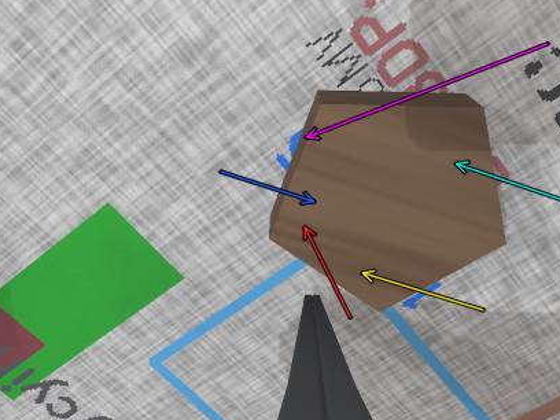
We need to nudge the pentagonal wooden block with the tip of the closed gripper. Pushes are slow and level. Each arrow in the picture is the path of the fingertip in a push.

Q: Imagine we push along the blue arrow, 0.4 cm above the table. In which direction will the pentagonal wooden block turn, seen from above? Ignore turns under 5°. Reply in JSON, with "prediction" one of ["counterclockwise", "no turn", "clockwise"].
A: {"prediction": "counterclockwise"}
